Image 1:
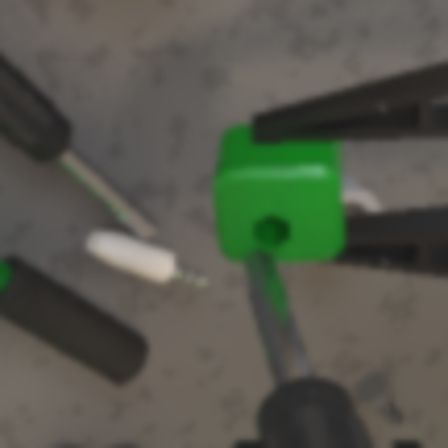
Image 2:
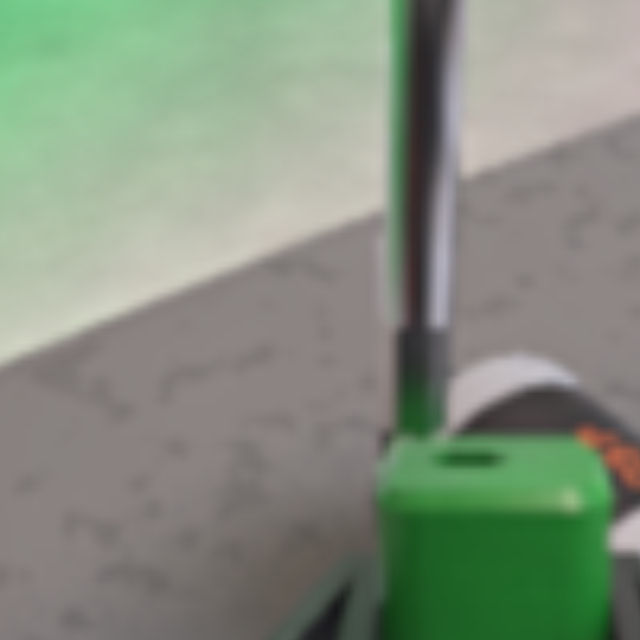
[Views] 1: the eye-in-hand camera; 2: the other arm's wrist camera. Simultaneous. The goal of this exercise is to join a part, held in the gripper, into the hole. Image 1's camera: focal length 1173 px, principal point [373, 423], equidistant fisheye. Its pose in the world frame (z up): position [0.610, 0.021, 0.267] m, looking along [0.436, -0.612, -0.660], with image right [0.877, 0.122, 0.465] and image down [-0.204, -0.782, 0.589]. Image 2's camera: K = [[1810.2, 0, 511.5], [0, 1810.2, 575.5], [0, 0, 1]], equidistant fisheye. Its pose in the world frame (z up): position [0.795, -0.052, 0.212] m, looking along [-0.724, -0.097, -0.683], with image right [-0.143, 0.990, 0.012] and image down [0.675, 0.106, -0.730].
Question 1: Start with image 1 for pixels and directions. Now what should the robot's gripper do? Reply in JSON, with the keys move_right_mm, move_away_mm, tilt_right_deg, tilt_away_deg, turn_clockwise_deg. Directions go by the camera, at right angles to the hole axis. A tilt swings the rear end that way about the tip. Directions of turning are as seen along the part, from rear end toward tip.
{"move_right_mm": 1.9, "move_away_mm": -4.9, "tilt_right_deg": -11, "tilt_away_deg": 5, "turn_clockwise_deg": -2}
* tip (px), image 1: [257, 262]
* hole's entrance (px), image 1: [271, 231]
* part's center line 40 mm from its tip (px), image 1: [304, 413]
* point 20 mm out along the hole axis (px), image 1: [266, 306]
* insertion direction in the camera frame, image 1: [-0.03, -0.68, 0.73]
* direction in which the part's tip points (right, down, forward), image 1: [-0.23, -0.61, 0.75]
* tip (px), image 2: [412, 428]
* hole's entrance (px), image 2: [468, 459]
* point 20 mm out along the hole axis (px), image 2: [465, 214]
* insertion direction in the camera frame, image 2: [0.01, 0.96, 0.29]
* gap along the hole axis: 0.21 cm
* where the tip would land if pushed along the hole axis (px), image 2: [412, 453]
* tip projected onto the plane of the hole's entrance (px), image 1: [258, 255]
